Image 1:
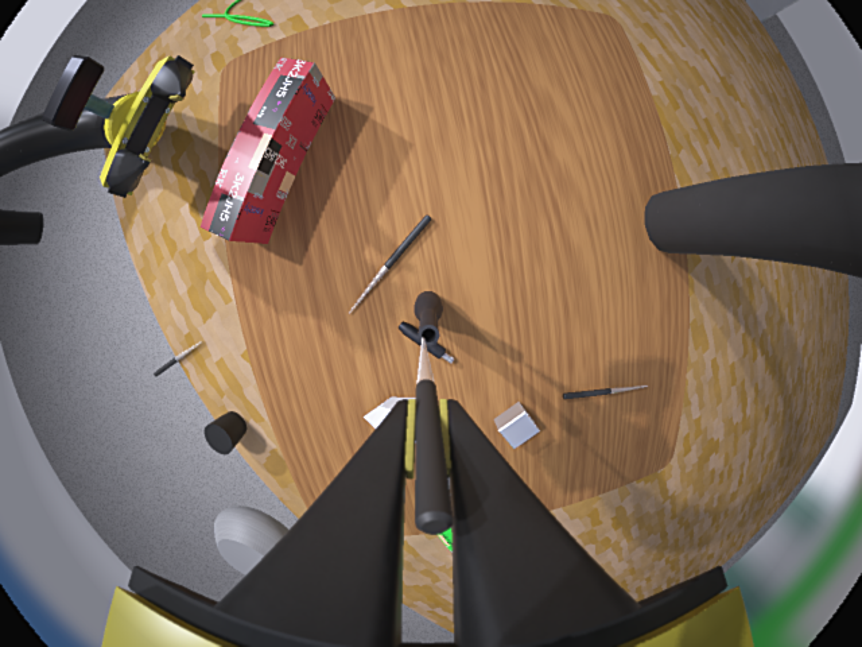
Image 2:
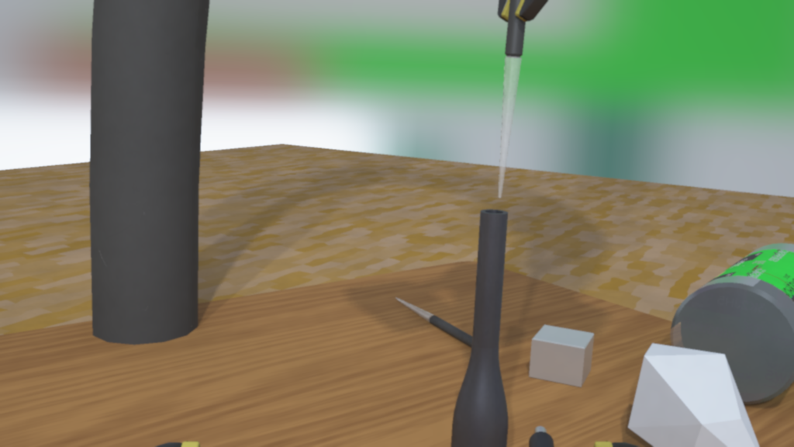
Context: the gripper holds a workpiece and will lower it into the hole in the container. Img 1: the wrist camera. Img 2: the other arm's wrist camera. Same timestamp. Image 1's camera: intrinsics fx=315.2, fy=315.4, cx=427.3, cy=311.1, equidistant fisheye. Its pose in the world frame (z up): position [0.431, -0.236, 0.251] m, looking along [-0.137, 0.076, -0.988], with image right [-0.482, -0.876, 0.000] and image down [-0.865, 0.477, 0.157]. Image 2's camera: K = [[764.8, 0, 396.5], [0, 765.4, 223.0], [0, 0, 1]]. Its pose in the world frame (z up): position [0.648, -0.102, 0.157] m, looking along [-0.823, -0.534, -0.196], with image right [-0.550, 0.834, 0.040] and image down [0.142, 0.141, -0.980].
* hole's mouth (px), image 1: (428, 335)
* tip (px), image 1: (423, 338)
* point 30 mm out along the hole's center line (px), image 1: (429, 353)
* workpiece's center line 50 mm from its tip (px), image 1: (426, 388)
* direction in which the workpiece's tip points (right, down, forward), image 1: [-0.03, -0.21, 0.98]
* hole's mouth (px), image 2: (494, 211)
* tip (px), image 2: (499, 197)
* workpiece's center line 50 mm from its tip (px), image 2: (513, 54)
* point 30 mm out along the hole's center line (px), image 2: (499, 128)
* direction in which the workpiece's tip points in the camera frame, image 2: [-0.08, 0.99, 0.14]
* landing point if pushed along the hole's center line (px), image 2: (498, 213)
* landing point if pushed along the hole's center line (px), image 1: (423, 335)
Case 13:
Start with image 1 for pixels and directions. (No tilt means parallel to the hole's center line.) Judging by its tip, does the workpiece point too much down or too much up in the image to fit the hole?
up
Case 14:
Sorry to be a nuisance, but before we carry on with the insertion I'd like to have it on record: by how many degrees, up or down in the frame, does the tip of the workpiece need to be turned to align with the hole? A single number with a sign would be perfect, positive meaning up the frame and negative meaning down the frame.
-3°
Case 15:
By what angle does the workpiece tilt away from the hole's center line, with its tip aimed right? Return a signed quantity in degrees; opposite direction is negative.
-2
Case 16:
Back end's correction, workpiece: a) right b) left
b
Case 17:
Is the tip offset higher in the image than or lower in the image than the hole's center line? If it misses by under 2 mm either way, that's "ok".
ok
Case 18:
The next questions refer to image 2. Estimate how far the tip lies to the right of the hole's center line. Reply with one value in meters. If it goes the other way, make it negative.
0.0016
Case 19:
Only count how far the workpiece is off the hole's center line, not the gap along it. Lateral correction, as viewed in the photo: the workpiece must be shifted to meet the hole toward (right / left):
Left
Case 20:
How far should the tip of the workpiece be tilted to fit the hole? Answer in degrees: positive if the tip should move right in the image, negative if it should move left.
+2°
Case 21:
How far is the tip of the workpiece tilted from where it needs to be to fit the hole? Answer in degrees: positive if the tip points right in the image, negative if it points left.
-2°
